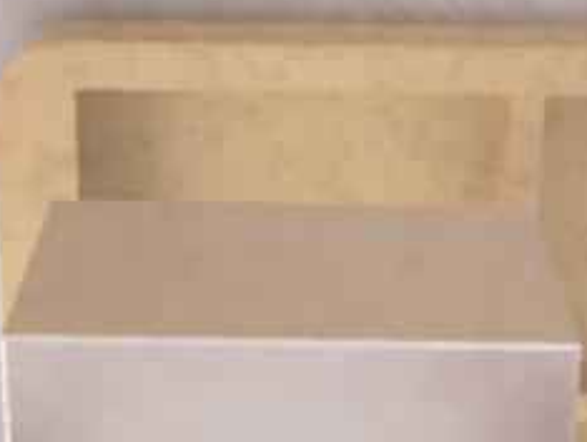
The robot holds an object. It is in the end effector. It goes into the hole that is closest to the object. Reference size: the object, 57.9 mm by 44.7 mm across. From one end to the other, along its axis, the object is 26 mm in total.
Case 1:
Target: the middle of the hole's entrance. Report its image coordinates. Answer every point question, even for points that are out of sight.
(291, 245)
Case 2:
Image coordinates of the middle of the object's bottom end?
(290, 361)
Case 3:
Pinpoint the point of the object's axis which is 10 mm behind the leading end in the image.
(289, 418)
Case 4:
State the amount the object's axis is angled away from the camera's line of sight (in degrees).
37
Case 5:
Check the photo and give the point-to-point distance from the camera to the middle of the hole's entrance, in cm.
18.0 cm
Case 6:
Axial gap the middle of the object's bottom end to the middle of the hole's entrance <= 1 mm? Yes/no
No
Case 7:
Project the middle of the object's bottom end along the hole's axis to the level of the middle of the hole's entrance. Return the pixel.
(291, 253)
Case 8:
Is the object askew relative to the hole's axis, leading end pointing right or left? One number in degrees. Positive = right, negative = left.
0
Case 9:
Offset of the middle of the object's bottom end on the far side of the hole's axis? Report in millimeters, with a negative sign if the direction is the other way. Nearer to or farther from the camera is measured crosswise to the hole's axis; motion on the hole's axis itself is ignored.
1
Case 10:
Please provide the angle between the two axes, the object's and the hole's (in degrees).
0
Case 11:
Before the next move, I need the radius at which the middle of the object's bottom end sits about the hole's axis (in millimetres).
1
